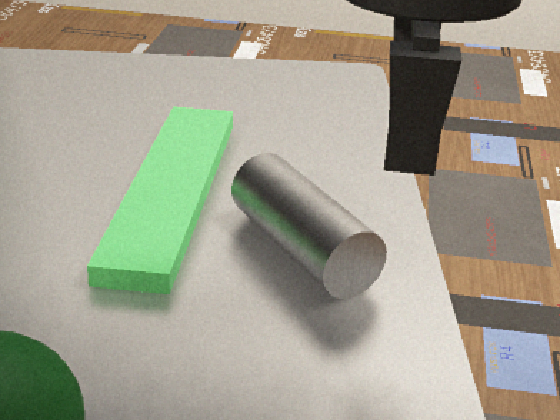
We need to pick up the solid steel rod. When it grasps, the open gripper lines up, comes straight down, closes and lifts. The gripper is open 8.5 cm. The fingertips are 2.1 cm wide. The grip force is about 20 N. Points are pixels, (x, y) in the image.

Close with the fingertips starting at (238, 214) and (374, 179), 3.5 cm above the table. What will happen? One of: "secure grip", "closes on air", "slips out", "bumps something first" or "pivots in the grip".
slips out
